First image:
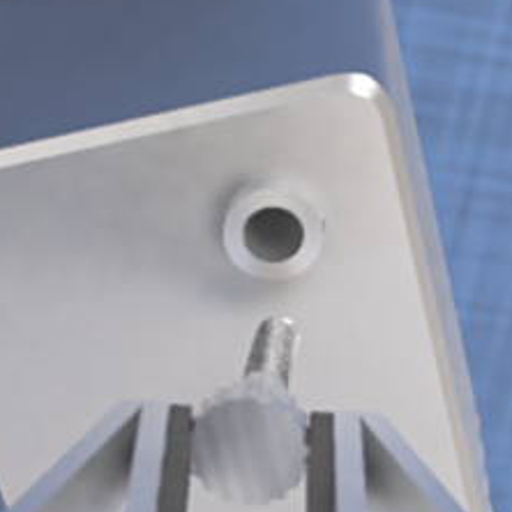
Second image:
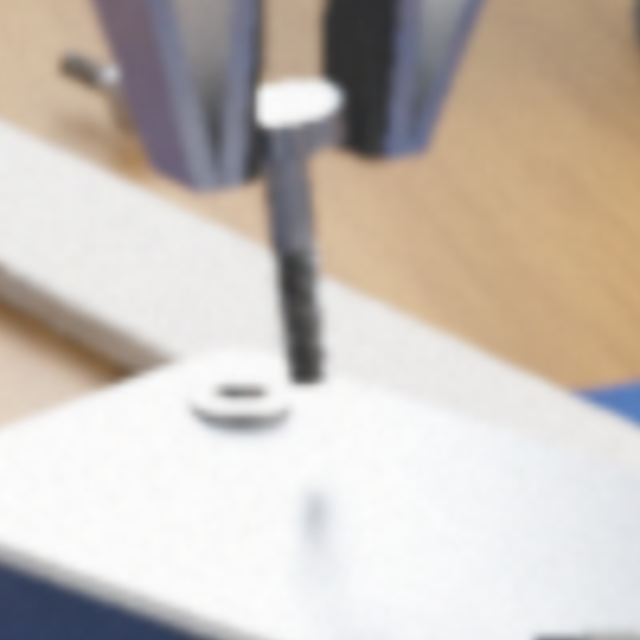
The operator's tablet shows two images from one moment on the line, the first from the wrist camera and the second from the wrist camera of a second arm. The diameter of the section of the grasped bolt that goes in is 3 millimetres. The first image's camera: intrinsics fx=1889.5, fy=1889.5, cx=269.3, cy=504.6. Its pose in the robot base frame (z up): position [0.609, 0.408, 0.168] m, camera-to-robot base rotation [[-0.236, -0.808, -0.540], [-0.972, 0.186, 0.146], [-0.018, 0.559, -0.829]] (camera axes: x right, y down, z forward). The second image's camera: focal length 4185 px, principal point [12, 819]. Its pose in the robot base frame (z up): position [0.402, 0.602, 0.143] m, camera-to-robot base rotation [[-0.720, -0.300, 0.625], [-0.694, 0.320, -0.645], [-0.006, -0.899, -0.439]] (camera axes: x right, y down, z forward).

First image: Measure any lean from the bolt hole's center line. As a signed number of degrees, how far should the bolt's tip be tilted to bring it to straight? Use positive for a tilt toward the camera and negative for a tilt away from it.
+5°

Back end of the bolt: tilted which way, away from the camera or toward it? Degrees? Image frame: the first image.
Toward the camera, 5°

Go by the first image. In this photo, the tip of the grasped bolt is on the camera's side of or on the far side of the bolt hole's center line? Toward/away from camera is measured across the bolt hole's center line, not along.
far side

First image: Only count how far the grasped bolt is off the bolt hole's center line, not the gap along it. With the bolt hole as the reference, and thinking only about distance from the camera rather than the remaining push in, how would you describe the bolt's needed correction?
Closer to the camera

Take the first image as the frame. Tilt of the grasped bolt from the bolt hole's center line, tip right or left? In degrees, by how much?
5° right
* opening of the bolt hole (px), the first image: [273, 234]
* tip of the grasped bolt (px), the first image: [277, 336]
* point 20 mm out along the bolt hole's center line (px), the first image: [267, 391]
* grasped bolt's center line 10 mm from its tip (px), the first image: [260, 402]
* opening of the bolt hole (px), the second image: [241, 391]
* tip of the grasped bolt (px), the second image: [308, 383]
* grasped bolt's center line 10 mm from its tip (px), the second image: [290, 219]
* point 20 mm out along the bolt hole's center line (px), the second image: [247, 64]
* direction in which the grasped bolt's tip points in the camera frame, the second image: [0.13, 0.90, 0.41]
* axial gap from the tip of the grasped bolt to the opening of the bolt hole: 2.3 mm
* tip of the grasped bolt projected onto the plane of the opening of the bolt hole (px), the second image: [307, 421]
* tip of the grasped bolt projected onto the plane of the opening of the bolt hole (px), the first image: [278, 319]
